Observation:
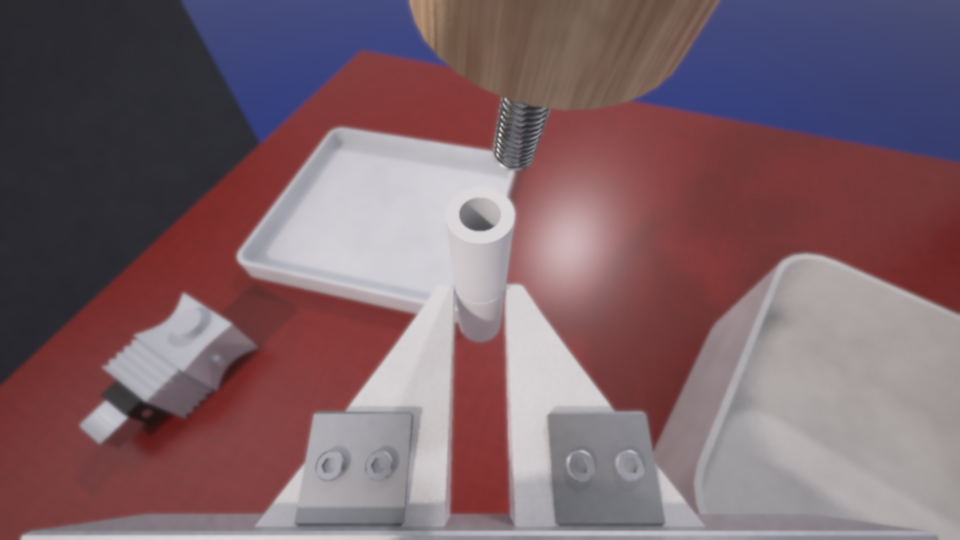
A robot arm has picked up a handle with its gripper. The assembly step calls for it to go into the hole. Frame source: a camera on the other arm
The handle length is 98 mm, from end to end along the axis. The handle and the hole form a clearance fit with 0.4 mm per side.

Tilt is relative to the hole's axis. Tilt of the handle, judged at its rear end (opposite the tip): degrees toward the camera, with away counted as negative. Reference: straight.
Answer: 8°
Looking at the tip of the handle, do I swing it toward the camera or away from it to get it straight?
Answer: Toward
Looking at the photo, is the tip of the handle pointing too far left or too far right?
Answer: It's pointing too far left.
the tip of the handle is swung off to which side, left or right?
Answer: left
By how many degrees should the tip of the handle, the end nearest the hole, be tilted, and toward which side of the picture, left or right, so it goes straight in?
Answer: 5° to the right
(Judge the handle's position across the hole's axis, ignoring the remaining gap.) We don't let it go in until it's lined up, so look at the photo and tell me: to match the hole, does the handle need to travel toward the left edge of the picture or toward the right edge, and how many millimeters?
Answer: Toward the left edge, 4 mm
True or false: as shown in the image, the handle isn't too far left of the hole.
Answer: True
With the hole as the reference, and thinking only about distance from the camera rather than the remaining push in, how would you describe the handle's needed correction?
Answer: Closer to the camera
